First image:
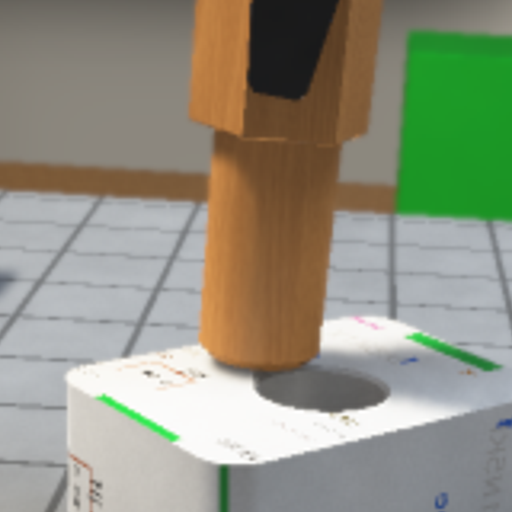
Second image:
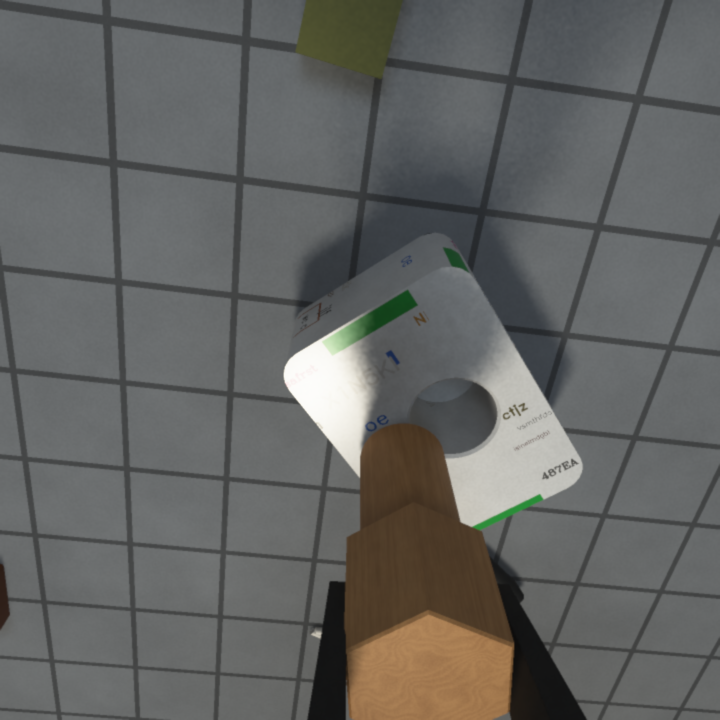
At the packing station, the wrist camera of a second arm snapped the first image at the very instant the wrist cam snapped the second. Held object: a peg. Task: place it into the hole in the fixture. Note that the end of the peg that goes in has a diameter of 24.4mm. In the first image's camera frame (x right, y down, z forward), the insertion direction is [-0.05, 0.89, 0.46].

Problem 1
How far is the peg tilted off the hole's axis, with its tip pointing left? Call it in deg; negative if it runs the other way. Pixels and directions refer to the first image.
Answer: 3
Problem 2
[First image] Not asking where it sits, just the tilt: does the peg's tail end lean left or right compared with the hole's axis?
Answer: Right
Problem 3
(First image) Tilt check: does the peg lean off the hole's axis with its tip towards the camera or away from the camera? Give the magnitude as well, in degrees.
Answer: Towards, 1 degree
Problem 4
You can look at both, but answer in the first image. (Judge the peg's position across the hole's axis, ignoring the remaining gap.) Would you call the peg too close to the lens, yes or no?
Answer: No
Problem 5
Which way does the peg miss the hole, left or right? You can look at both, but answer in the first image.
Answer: left
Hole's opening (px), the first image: [321, 387]
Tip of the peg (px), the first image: [258, 354]
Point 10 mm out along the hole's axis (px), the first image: [324, 338]
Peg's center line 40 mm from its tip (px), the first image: [276, 151]
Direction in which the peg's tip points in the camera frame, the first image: [-0.10, 0.89, 0.44]
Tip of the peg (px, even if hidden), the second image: [401, 456]
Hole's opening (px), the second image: [453, 419]
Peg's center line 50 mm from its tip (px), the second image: [416, 581]
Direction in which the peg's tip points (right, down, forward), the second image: [0.00, -0.40, 0.92]
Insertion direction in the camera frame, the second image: [-0.01, -0.44, 0.90]
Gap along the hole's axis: 0.002 m
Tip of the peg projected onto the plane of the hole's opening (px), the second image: [401, 453]
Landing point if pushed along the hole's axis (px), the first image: [258, 362]
